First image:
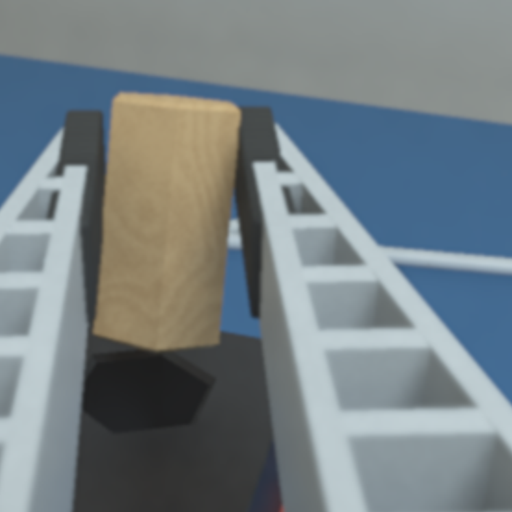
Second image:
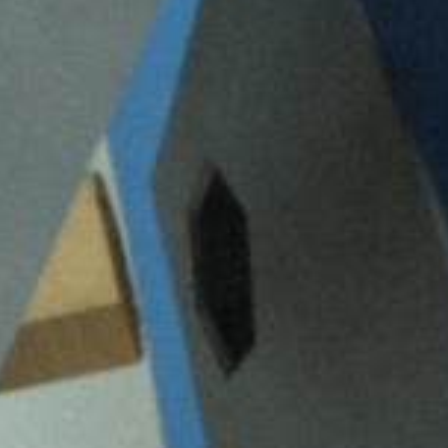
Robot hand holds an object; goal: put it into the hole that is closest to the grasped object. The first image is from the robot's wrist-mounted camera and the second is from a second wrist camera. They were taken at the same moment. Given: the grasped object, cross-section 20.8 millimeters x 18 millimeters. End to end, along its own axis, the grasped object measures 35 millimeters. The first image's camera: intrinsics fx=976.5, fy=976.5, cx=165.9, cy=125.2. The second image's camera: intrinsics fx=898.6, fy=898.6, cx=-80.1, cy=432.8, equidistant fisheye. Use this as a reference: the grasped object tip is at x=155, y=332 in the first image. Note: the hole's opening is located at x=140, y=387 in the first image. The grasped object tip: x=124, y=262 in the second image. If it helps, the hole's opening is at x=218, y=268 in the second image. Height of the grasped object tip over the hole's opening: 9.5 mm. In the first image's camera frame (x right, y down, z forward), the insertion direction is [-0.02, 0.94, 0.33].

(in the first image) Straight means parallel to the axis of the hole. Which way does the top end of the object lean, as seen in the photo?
Right
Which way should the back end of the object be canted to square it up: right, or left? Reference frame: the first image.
It should be canted left.
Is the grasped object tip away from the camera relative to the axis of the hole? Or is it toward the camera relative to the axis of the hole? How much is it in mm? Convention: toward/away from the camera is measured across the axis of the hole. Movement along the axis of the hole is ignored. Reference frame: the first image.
0 mm
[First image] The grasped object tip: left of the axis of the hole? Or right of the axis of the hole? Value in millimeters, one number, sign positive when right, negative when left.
2
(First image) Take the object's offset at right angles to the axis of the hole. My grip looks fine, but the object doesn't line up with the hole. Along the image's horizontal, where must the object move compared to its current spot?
To the left of it.
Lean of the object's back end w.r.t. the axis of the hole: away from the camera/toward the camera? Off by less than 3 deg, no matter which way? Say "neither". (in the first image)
away
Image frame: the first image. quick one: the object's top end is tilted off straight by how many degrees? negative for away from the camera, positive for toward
-15°
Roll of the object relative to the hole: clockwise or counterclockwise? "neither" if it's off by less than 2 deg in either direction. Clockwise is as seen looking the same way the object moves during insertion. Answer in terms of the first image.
counterclockwise
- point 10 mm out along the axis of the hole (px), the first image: x=141, y=329
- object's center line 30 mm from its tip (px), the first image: x=173, y=132
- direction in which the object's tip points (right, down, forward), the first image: [-0.09, 0.99, 0.08]
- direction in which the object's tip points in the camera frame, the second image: [0.93, -0.20, -0.31]
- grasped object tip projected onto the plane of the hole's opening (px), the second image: x=213, y=253
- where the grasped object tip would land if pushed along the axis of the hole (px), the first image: x=154, y=387
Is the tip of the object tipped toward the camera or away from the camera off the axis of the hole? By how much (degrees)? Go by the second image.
toward, 14 deg
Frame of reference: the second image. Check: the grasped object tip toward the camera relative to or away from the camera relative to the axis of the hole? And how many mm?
away, 1 mm
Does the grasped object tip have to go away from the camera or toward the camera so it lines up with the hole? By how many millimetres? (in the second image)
toward, 1 mm
